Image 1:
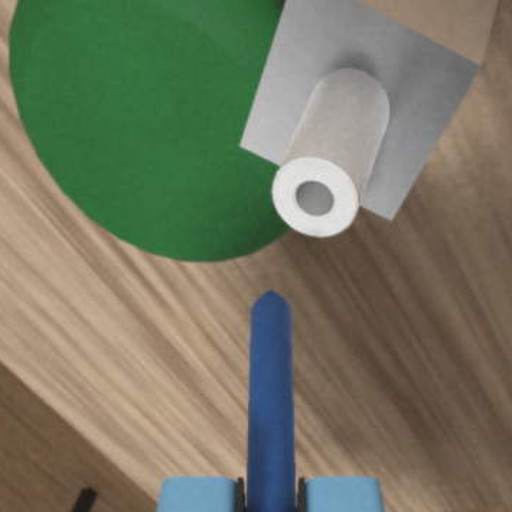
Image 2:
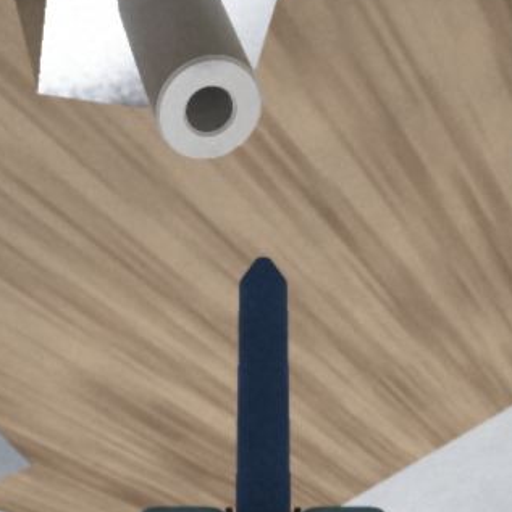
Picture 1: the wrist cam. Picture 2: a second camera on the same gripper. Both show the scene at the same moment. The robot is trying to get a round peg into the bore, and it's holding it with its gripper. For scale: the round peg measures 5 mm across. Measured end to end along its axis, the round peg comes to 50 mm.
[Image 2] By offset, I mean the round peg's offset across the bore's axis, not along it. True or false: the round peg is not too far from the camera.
False

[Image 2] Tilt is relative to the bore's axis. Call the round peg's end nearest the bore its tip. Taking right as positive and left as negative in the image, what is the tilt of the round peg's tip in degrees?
16°

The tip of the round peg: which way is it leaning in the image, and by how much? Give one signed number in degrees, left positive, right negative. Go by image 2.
-16°

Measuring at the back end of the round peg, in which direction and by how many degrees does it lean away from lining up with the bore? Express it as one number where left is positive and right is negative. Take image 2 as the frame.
+16°
